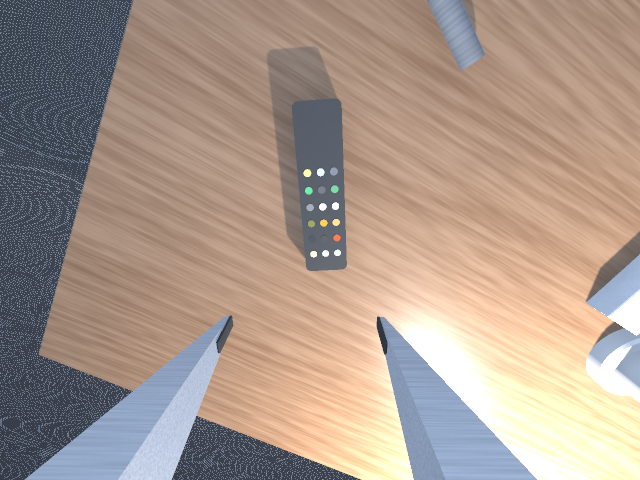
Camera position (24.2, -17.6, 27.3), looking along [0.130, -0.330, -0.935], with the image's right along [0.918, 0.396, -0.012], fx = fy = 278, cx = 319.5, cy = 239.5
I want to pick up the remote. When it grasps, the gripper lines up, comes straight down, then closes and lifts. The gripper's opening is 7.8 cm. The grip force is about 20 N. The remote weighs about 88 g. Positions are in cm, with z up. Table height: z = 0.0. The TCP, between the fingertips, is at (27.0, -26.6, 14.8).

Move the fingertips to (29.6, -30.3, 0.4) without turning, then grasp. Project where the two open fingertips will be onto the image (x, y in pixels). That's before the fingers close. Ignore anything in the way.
(286, 271) and (358, 271)

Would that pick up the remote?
No.

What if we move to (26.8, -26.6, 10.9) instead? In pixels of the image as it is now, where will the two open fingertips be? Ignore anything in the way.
(247, 282) and (363, 283)

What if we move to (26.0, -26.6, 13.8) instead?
(221, 302) and (357, 303)

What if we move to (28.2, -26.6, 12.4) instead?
(263, 302) and (387, 303)

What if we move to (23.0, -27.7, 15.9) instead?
(144, 323) and (299, 324)

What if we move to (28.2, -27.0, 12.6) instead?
(260, 309) and (384, 310)

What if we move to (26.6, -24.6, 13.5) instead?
(243, 275) and (382, 276)

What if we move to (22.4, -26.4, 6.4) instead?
(210, 233) and (307, 233)

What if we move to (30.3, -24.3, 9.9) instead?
(310, 267) and (422, 267)
